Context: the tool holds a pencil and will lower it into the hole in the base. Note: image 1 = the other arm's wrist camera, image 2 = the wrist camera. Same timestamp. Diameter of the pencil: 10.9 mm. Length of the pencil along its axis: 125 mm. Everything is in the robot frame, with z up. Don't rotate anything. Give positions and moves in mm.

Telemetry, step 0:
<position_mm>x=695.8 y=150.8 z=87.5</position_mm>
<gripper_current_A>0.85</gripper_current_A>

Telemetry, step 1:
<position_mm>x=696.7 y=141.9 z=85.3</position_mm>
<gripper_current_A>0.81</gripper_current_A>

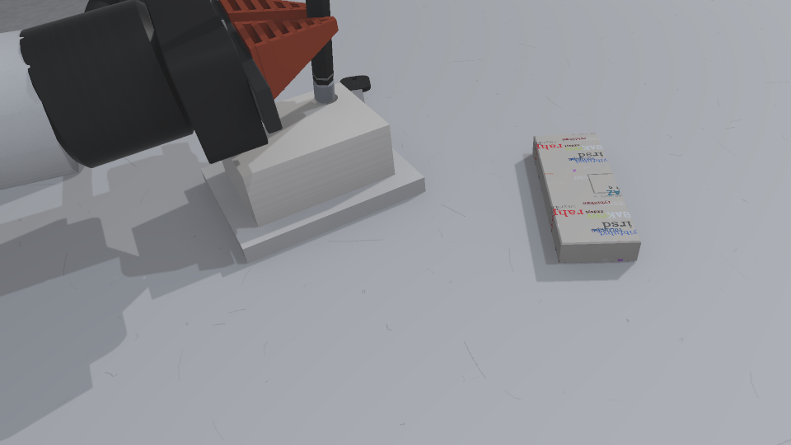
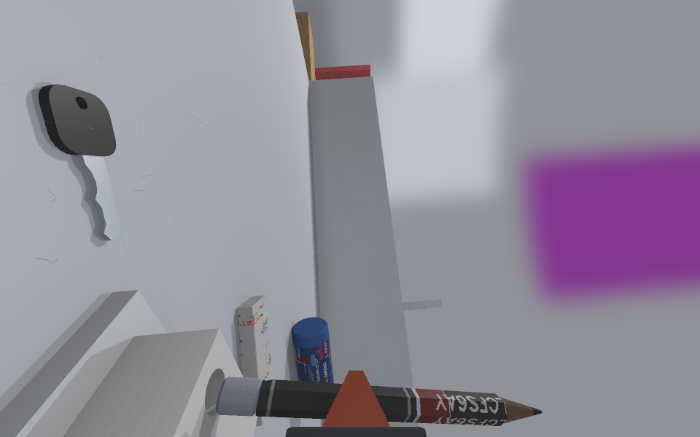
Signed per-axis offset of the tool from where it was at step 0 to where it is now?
x=0.9 y=-8.9 z=-2.2
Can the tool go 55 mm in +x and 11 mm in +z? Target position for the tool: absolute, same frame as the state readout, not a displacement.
x=751.7 y=141.9 z=96.3
